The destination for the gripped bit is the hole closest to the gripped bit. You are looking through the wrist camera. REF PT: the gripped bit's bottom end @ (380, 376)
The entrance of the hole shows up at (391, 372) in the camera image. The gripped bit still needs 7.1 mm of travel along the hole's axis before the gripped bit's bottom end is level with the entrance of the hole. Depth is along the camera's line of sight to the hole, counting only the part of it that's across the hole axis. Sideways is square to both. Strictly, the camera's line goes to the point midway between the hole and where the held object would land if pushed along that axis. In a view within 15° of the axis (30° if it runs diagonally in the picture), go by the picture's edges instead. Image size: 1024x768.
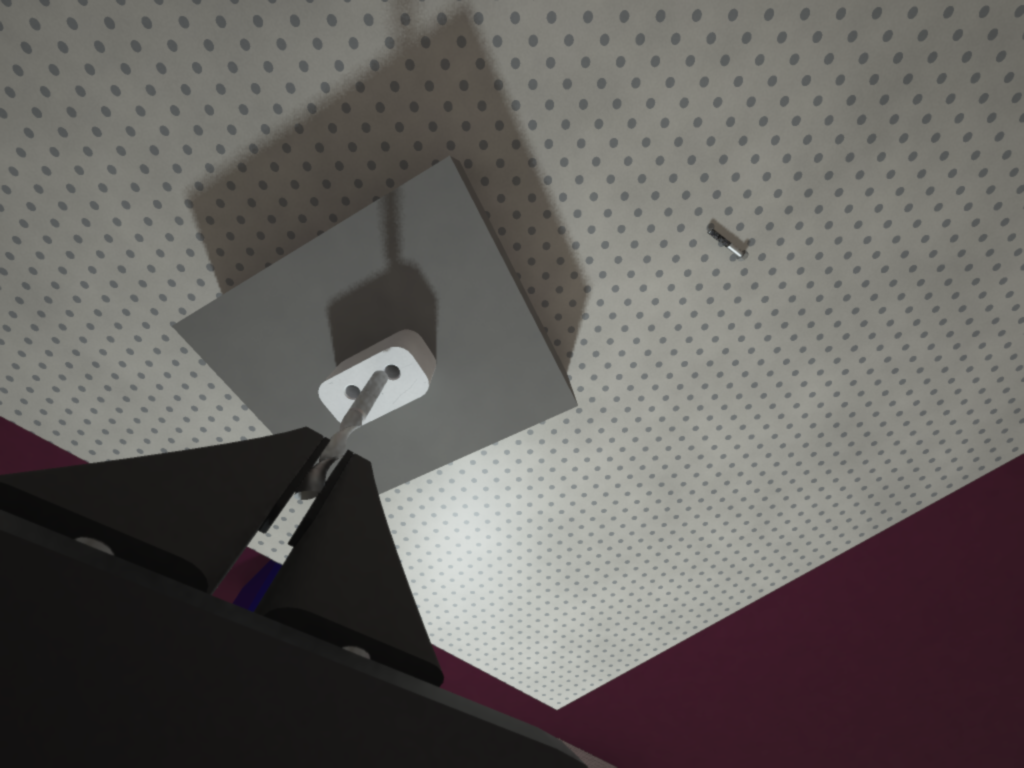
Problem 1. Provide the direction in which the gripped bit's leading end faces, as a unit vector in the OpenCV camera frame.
[-0.02, -0.44, 0.90]
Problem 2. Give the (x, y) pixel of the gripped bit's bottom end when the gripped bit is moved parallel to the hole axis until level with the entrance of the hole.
(385, 369)
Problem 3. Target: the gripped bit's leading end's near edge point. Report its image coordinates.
(383, 372)
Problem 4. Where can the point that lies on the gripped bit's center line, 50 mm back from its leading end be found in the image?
(331, 455)
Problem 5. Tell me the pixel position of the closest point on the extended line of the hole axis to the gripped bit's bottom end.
(387, 379)
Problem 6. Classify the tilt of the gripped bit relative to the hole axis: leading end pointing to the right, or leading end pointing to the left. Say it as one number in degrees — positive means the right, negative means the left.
0
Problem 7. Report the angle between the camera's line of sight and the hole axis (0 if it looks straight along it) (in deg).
29°
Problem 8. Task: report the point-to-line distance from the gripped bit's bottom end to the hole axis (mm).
2.7 mm
